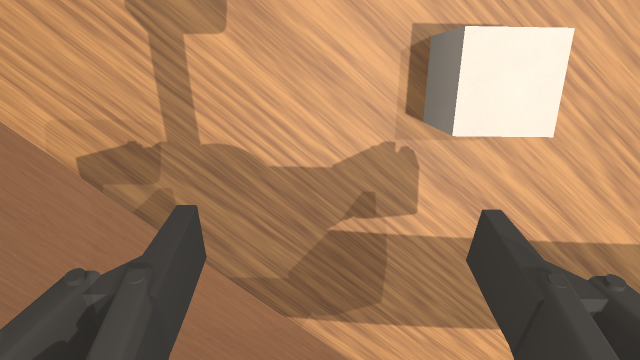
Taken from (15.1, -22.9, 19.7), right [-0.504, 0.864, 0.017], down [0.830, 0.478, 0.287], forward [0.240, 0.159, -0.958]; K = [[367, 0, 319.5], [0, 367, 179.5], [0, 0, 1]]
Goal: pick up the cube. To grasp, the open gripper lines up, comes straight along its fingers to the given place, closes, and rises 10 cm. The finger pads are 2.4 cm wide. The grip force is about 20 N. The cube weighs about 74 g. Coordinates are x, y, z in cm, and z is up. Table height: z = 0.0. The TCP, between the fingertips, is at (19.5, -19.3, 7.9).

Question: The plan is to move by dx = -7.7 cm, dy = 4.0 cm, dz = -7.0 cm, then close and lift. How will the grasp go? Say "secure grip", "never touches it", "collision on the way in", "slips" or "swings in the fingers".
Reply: secure grip
